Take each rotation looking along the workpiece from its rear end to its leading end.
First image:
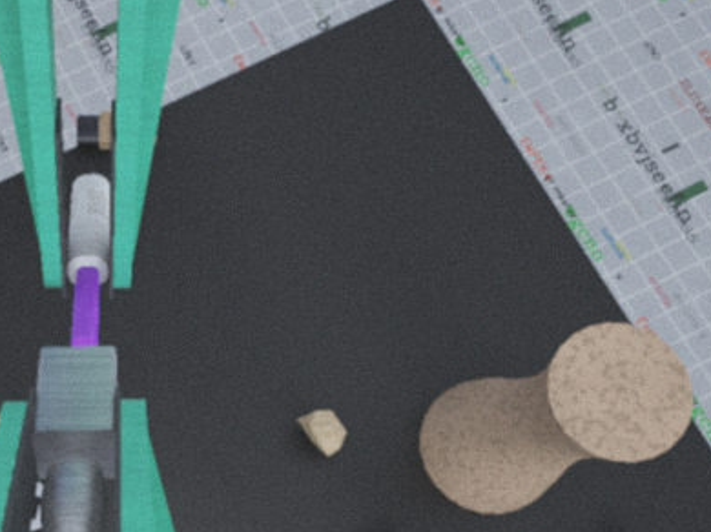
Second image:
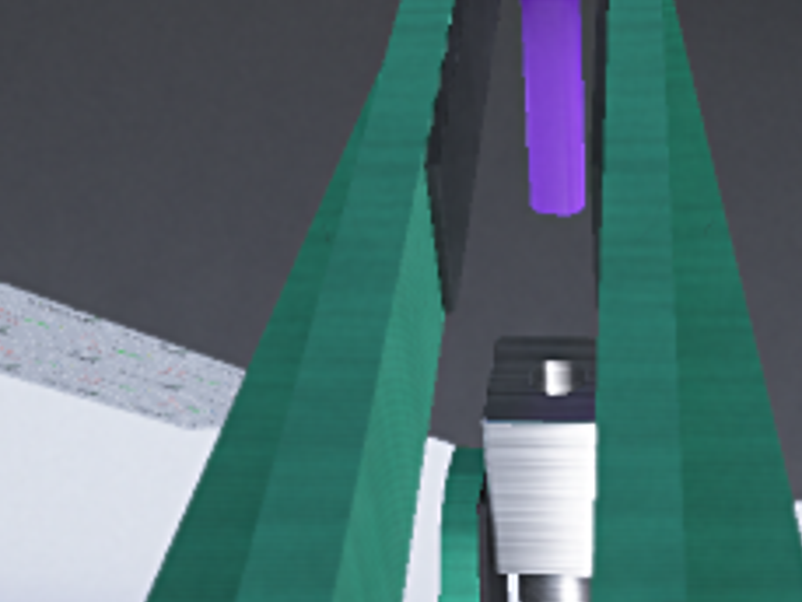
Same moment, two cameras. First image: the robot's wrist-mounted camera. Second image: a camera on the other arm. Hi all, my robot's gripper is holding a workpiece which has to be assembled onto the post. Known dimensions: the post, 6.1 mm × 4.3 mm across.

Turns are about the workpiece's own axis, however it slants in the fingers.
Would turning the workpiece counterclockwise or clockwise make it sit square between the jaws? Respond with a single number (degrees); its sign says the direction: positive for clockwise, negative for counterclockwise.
0
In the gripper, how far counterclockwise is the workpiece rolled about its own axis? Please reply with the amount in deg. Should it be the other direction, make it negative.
0
